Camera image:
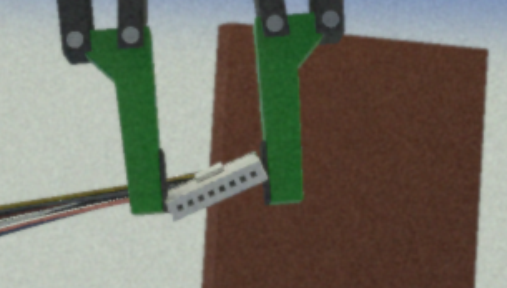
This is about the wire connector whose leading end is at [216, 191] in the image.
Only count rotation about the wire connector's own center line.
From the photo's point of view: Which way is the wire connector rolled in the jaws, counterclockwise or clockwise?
counterclockwise
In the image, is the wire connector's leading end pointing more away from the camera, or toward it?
toward
